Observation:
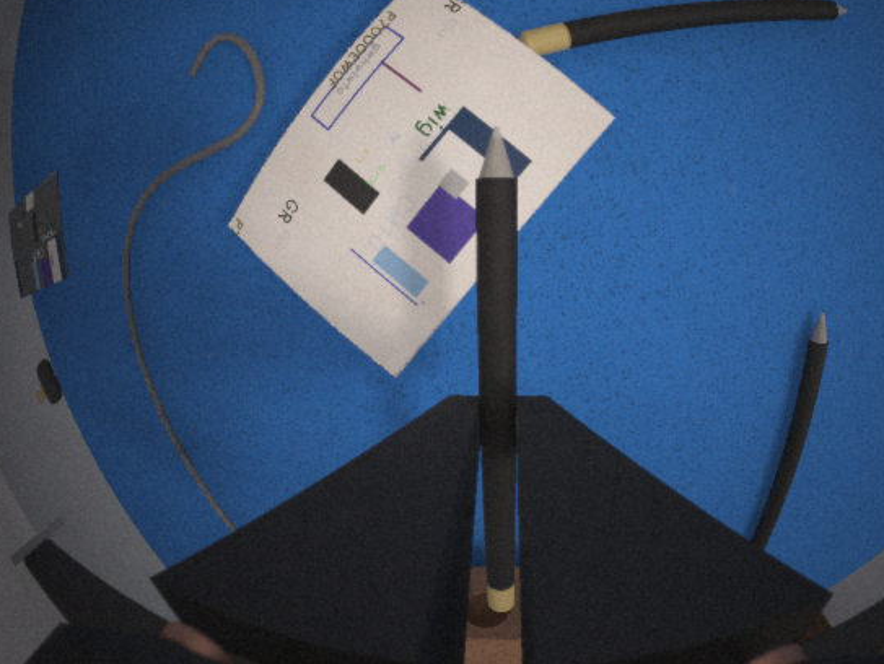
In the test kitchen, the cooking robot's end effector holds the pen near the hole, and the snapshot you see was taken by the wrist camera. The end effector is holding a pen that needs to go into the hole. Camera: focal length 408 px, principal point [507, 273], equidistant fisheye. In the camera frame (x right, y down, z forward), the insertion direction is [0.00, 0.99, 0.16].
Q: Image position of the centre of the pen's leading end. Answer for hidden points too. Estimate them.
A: [501, 603]
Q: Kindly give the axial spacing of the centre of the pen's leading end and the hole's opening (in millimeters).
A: 7.0
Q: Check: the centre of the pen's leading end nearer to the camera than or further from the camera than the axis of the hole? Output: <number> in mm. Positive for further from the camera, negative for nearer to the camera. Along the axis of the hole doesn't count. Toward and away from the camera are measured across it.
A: -2.6
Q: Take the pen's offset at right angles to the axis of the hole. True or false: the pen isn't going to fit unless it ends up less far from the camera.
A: False
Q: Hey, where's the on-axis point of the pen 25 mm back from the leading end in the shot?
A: [500, 556]
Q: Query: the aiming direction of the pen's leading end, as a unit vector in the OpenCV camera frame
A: [0.00, 0.99, 0.16]
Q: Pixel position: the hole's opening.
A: [485, 609]
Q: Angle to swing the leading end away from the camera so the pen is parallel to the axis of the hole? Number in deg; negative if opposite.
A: 0
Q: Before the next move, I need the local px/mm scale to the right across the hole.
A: 3.1
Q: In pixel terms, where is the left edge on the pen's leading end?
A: [491, 604]
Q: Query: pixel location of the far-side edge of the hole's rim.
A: [485, 591]
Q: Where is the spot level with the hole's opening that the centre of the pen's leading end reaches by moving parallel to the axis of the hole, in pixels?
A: [501, 614]
